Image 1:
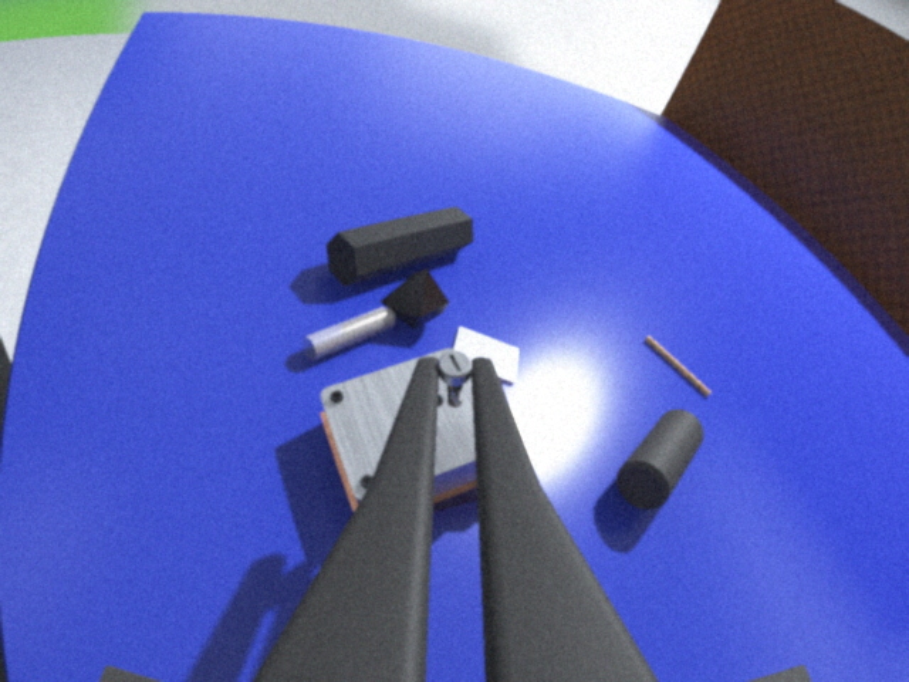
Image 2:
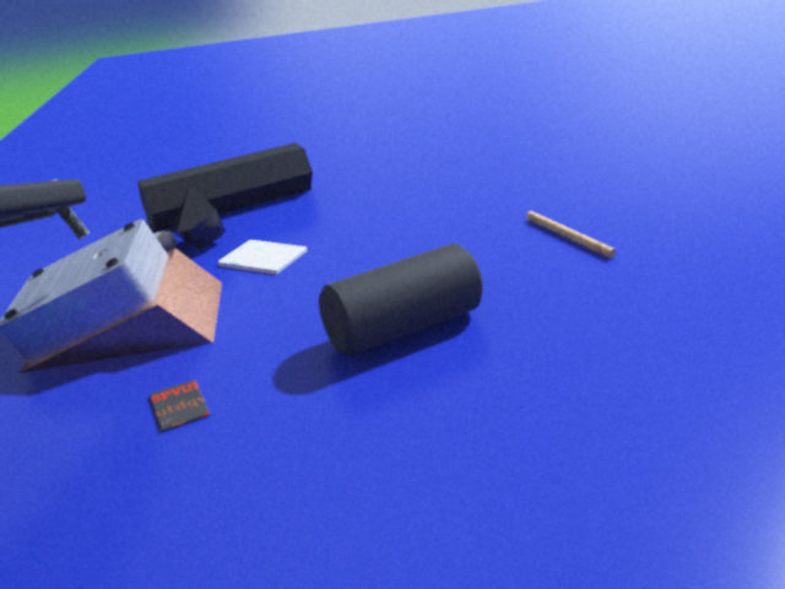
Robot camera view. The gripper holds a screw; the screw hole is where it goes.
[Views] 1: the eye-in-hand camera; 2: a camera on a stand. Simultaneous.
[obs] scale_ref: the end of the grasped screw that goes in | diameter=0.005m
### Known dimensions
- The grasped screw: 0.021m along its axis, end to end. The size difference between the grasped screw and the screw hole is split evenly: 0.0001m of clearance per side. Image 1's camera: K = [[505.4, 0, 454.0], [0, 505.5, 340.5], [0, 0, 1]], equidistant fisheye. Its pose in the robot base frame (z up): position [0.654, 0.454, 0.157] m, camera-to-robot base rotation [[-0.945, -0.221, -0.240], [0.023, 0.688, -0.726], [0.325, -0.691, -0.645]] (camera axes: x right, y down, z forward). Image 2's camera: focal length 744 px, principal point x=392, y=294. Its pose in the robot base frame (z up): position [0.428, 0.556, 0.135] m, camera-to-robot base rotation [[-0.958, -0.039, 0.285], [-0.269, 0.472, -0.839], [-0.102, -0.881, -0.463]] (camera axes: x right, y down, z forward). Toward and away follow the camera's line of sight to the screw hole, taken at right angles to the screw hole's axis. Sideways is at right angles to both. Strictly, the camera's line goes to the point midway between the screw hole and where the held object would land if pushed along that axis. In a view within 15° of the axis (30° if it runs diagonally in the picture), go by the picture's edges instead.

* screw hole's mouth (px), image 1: x=434, y=400
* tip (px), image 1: x=455, y=401
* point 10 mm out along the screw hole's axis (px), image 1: x=434, y=384
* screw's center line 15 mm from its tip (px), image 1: x=455, y=375
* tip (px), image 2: x=84, y=235
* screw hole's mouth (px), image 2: x=100, y=253
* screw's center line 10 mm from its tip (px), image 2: x=66, y=212
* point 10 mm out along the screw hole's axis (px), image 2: x=83, y=231
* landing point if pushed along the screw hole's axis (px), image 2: x=102, y=259
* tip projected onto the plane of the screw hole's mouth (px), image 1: x=454, y=418

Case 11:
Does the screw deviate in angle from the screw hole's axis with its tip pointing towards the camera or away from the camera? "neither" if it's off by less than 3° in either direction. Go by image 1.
neither

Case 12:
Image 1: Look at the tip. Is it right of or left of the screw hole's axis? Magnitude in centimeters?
0.66 cm right

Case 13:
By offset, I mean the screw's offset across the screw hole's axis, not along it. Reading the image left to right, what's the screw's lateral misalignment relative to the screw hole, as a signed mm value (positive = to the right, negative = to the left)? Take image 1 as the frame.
+6.6 mm

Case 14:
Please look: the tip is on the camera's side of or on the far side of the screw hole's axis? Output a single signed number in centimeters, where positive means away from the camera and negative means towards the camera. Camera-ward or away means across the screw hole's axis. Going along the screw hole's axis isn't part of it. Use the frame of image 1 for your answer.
-0.72

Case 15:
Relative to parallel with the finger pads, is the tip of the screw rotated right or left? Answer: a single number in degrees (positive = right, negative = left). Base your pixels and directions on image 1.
0
